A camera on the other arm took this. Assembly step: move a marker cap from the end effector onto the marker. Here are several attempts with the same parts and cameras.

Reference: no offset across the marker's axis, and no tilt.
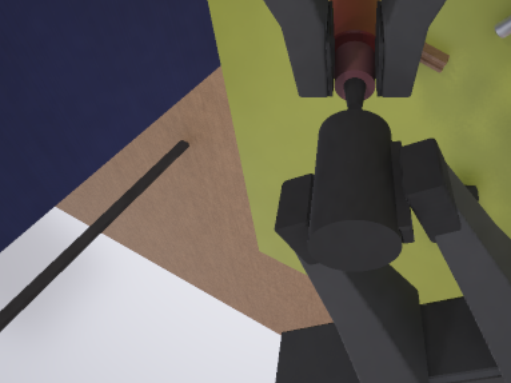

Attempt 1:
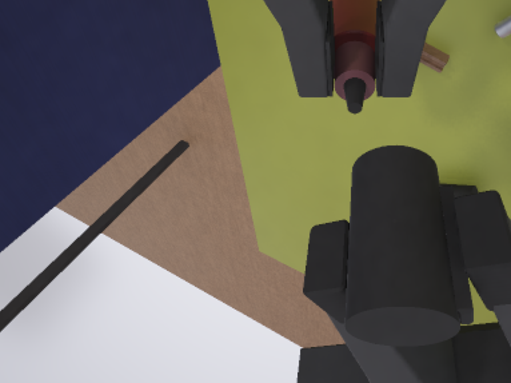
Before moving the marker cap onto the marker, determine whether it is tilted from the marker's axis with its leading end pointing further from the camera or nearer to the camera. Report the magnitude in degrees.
Nearer, 4°
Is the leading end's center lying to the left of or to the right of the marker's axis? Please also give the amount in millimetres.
Right, 9 mm
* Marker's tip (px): (354, 108)
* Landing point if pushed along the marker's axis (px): (387, 95)
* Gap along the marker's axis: 25 mm
